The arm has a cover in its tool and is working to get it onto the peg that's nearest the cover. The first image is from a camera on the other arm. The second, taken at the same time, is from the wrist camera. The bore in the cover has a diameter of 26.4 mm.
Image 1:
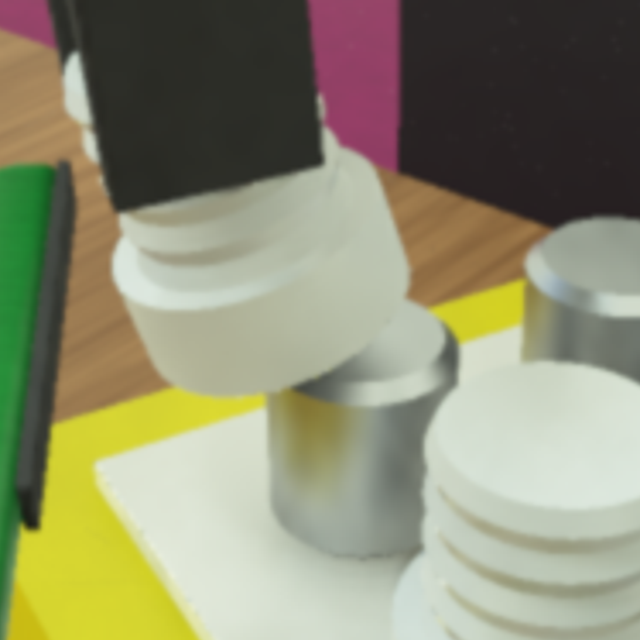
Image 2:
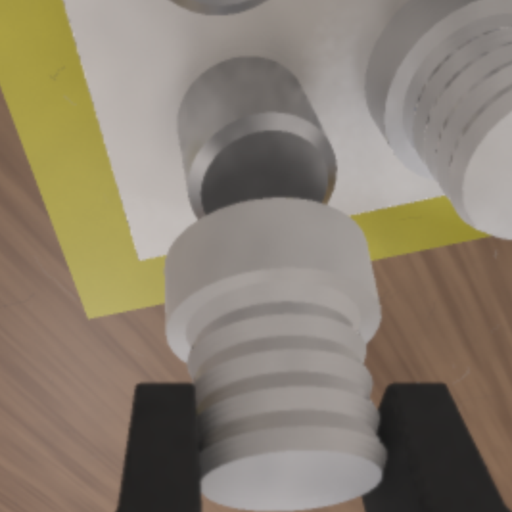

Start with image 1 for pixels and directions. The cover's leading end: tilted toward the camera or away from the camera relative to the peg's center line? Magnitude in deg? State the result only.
3 deg away

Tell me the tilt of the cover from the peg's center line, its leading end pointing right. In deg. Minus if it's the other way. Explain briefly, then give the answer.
Leading end at [278, 308]
10 mm back along its center line: [252, 243]
If it were straight, that would be at [276, 238]
The difference has a component of 24.2 px left
At about 8.22 px/mm, that's 24.2 / 8.22 = 2.9 mm
Its rear end leans asin(2.9 / 10) = 17° that way, so its leading end points right
So: +17

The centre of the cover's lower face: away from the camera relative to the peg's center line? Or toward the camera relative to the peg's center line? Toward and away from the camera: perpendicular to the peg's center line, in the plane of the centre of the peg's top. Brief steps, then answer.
Image 1: leading end at [278, 308], peg at [361, 335]
Image 2: leading end at [264, 264], peg at [264, 189]
Let g be the gap along the axis, d the offset away from image 1's camera, and s the offset to the right in image 1
s ≈ -10.4 mm
In image 1 it looks 3.3 mm out along the axis: 0.84 g + 0.54 d + 0.02 s = 3.3
In image 2 it looks 11.8 mm out along the axis: 0.53 g - 0.51 d - 0.68 s = 11.8
Solving: g = 6.1 mm, d = -3.0 mm
So: Toward

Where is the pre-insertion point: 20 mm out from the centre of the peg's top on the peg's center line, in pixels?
[361, 196]

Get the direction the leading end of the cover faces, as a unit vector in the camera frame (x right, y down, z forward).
[0.33, 0.81, 0.49]

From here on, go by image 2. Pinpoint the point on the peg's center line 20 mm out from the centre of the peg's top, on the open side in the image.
[286, 260]

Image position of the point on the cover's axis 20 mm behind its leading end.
[275, 367]

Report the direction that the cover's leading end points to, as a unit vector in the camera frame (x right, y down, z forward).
[-0.01, -0.86, 0.51]

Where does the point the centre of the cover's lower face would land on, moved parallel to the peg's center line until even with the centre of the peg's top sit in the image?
[258, 243]

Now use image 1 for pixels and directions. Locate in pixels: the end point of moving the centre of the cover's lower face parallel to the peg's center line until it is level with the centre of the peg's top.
[279, 349]
